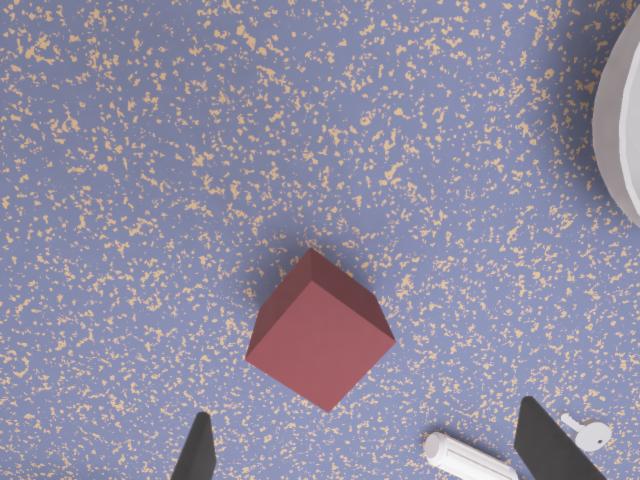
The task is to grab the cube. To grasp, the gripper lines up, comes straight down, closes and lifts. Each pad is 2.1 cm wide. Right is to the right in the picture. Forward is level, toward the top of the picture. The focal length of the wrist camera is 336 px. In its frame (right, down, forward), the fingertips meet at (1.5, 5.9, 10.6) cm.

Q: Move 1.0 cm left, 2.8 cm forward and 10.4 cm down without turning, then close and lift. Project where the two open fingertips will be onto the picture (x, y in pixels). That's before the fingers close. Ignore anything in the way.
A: (239, 249) and (401, 243)

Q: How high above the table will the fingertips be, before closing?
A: 2.7 cm

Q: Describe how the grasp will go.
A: It slips out as the fingers close.
